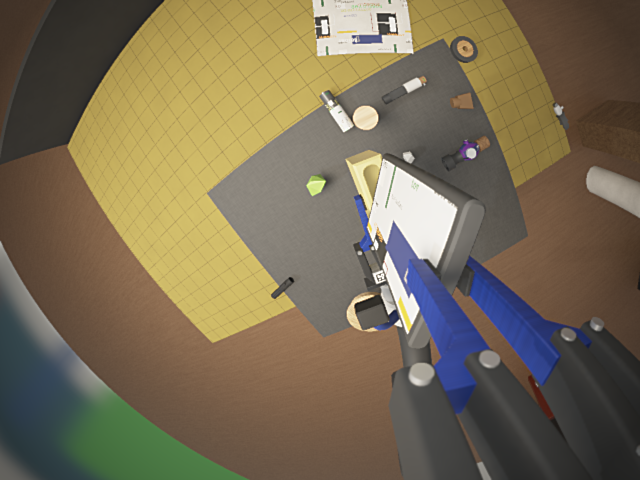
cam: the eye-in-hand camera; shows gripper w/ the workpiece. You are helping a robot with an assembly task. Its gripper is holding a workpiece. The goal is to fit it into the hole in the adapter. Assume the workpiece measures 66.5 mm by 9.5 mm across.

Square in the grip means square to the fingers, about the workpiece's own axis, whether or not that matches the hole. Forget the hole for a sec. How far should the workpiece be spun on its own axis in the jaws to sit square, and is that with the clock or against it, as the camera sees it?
11.3 degrees against the clock
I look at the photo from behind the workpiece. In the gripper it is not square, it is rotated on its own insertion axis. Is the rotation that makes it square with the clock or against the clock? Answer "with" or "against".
against
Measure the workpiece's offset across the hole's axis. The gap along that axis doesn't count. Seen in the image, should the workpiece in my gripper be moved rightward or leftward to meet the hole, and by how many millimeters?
Rightward, 7.6 mm
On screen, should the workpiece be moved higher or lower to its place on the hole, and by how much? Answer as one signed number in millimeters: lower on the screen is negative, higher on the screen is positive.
-12.3 mm
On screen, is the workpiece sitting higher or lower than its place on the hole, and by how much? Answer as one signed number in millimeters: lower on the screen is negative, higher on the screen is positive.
+12.3 mm
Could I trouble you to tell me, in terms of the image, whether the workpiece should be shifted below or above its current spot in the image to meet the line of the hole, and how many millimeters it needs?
Below, 12.3 mm
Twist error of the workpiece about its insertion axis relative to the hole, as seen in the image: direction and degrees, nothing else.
clockwise 31.9°
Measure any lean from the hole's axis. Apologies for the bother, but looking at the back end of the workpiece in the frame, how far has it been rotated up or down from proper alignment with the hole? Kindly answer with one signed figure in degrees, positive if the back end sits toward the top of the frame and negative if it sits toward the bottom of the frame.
-1.6°
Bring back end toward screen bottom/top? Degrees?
Toward screen top, 1.6°
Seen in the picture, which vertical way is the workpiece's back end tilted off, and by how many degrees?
Down, 1.6°
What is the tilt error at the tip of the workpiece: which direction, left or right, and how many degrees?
Right, 1.7°
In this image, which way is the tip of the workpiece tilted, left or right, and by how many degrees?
Right, 1.7 degrees
